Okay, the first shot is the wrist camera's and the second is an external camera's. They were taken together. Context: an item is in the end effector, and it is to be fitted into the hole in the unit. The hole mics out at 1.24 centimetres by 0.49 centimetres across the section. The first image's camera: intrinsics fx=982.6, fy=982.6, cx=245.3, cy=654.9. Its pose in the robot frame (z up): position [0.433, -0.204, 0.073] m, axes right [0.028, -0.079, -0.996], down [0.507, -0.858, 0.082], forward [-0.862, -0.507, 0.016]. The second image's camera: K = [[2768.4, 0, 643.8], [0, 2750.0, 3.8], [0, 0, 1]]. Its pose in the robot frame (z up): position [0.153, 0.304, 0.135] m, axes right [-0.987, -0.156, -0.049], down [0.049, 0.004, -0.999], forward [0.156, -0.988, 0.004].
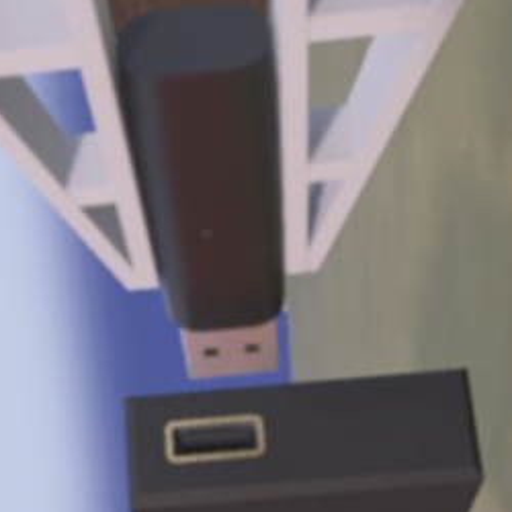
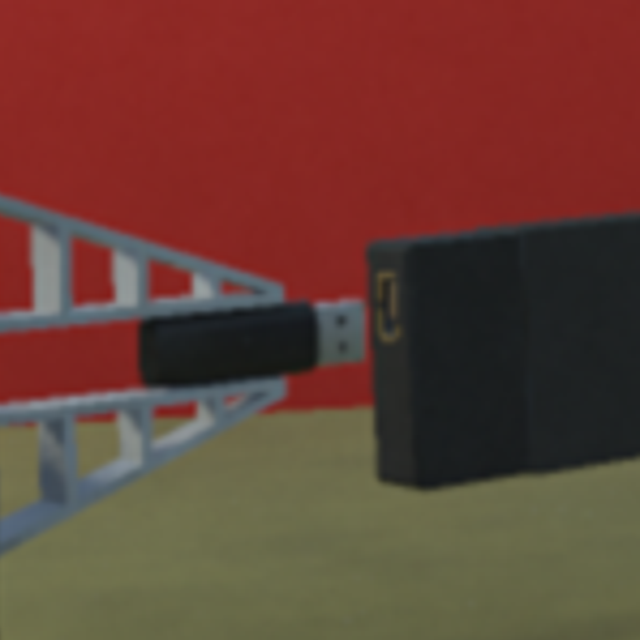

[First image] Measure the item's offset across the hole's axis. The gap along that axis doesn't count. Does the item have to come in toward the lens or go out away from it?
in

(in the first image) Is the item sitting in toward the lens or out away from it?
out

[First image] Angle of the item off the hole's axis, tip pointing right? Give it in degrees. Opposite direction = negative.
1

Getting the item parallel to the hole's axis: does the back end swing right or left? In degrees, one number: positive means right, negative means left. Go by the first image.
1

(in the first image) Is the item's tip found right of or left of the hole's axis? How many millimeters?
3.8 mm right

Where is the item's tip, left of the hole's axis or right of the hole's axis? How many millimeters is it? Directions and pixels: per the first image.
3.8 mm right

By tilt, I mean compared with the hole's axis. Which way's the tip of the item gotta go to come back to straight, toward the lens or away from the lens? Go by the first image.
Away

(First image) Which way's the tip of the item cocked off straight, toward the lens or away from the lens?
Toward
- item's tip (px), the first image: [233, 361]
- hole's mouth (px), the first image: [214, 438]
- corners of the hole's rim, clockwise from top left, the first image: [170, 426], [256, 419], [259, 450], [172, 458]
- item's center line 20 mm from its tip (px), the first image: [220, 259]
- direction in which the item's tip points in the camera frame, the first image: [0.06, 0.31, 0.95]
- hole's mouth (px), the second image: [387, 306]
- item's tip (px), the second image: [359, 330]
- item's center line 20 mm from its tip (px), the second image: [274, 339]
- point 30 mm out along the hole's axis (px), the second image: [258, 321]
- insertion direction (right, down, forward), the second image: [0.80, -0.04, 0.60]
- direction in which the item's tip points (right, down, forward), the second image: [0.77, -0.01, 0.64]
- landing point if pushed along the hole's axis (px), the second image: [403, 325]
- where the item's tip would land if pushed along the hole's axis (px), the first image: [237, 400]

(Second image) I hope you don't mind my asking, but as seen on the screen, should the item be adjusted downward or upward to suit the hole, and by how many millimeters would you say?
Upward, 4.3 mm

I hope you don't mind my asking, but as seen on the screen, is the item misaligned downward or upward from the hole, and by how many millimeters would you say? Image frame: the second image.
Downward, 4.3 mm

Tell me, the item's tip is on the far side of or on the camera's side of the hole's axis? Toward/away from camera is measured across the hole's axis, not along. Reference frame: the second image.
camera's side

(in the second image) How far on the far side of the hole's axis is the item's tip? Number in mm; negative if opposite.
-5.3
